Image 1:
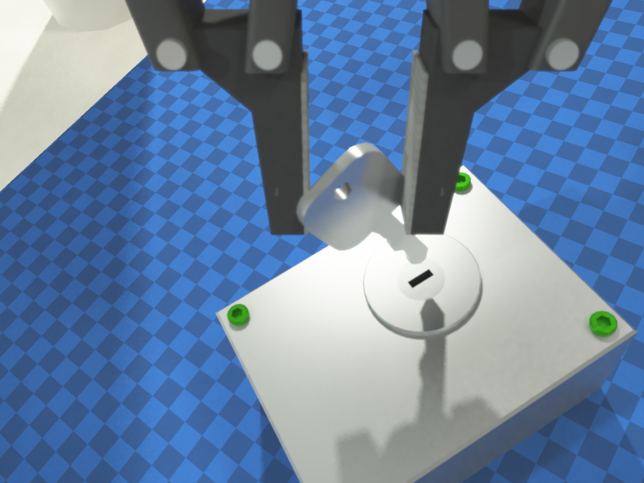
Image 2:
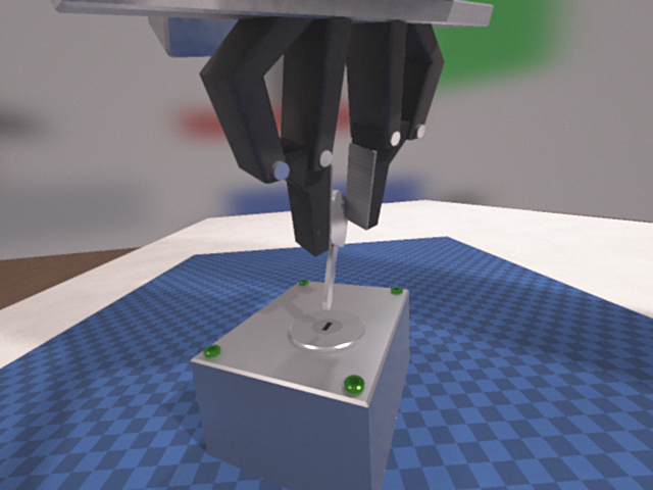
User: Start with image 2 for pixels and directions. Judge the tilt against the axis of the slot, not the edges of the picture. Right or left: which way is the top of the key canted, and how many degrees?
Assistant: Right, 11 degrees
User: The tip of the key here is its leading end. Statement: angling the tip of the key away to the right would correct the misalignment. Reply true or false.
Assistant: true
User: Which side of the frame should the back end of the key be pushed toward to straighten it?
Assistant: Left
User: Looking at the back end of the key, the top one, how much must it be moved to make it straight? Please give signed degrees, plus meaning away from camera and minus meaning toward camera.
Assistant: -18°
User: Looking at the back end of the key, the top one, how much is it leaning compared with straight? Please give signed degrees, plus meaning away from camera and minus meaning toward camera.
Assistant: +18°
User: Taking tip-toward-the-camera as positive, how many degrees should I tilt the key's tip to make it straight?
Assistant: -18 degrees
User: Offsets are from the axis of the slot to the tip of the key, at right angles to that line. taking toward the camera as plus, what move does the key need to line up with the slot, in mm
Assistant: -1.4 mm
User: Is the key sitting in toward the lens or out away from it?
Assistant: in
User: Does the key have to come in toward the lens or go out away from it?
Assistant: out
